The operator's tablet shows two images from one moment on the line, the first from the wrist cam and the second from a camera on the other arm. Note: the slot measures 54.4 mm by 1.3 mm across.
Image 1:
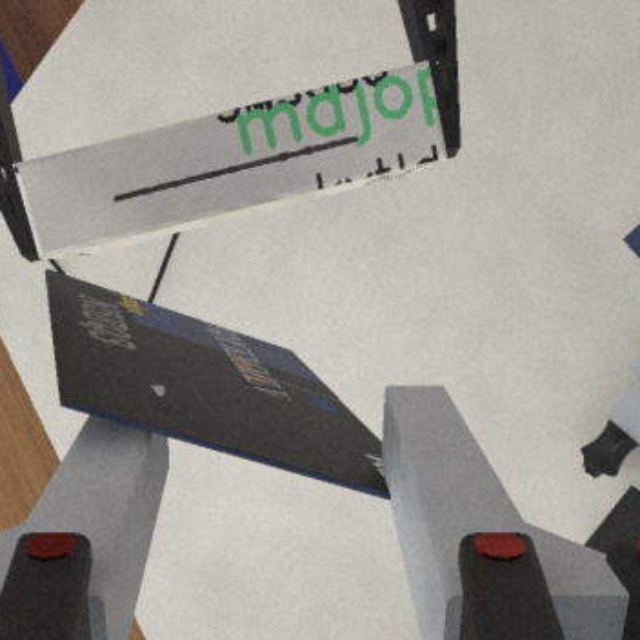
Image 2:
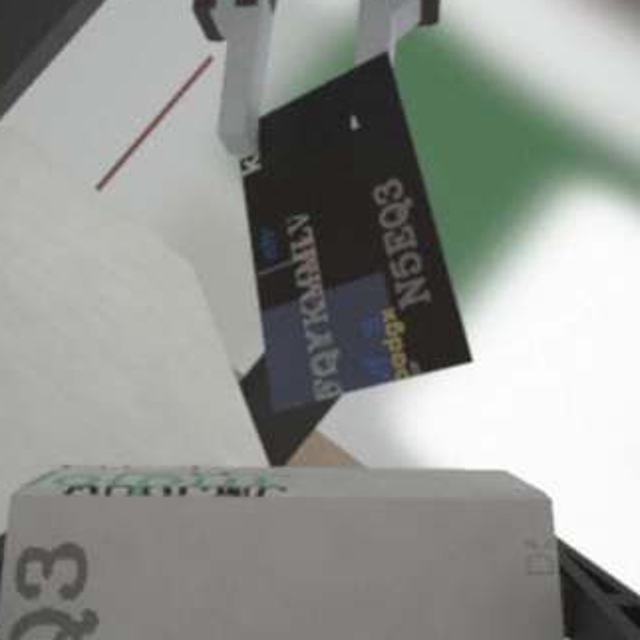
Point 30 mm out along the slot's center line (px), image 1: (235, 155)

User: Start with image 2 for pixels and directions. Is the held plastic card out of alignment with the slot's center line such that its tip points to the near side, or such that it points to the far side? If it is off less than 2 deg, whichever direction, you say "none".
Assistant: Near side

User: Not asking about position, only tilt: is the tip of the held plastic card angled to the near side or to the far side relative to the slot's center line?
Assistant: Near side

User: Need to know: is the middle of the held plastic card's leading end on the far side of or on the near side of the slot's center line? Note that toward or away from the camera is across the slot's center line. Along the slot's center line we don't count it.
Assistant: Far side

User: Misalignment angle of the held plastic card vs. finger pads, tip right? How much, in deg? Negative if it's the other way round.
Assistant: 14

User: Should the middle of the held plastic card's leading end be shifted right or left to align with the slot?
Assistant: Left

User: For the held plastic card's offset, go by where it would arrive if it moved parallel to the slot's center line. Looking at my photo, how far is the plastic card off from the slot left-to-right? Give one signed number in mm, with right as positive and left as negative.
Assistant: +17.9 mm

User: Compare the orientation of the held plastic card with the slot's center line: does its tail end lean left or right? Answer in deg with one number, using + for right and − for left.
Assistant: -10

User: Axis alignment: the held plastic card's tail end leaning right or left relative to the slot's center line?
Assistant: Left
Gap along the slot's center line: 14.1 mm
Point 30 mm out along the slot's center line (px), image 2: (282, 314)
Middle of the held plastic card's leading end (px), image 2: (365, 388)
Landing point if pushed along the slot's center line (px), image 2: (366, 451)
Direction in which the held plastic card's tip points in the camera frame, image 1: [-0.24, -0.34, 0.91]

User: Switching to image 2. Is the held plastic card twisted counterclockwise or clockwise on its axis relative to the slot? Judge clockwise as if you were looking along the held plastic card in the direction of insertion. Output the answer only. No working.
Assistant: Clockwise
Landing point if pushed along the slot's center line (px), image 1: (177, 308)
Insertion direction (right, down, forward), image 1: [-0.04, -0.19, 0.98]
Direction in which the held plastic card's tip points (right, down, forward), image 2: [0.15, 0.90, -0.41]

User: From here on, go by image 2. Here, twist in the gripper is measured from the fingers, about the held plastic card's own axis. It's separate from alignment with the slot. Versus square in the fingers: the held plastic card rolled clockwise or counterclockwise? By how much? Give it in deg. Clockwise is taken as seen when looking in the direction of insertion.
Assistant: Clockwise, 22 deg
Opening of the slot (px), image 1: (235, 168)
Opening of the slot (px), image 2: (280, 474)
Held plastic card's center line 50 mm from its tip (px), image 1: (217, 381)
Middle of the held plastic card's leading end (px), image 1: (173, 312)
